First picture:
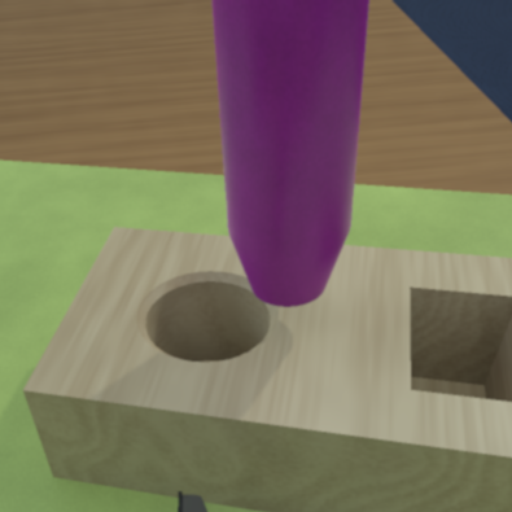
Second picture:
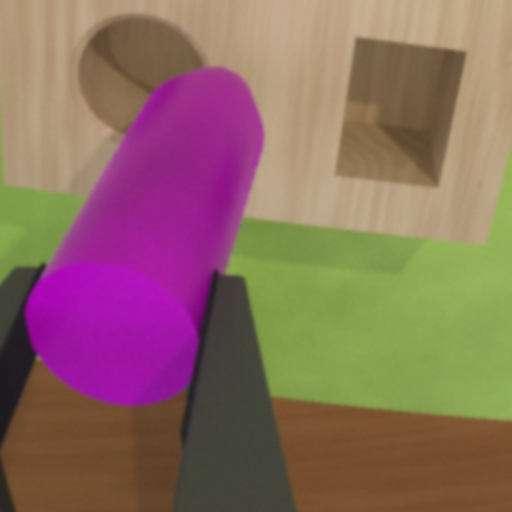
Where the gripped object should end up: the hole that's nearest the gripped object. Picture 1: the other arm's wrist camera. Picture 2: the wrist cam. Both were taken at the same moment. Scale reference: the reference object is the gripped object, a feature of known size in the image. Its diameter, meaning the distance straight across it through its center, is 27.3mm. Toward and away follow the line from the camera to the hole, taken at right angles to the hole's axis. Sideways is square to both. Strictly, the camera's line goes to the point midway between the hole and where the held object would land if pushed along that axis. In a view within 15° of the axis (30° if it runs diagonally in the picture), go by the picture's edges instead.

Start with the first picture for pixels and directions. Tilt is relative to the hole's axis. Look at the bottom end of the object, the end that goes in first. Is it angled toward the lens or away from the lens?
toward

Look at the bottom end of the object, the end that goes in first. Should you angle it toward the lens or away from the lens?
away

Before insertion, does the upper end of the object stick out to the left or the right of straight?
left

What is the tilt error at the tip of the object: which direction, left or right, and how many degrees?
Right, 3.0°

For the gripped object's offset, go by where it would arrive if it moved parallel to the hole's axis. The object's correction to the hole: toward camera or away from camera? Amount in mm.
Away from camera, 0.8 mm.

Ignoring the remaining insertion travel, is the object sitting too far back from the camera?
No.
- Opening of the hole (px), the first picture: [207, 313]
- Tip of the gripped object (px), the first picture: [288, 284]
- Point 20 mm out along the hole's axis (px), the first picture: [204, 246]
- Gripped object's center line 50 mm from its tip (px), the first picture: [289, 65]
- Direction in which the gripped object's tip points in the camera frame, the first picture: [0.11, 0.71, 0.69]
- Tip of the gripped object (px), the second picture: [215, 101]
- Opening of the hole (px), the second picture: [139, 83]
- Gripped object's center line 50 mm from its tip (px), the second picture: [165, 213]
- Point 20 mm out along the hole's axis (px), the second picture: [121, 120]
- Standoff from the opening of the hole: 9.6 mm
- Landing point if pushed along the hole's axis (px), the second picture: [221, 84]
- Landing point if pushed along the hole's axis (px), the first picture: [286, 315]

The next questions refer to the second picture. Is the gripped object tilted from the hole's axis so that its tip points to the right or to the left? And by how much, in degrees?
Right, 3.4°

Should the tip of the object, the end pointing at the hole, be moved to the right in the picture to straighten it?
No
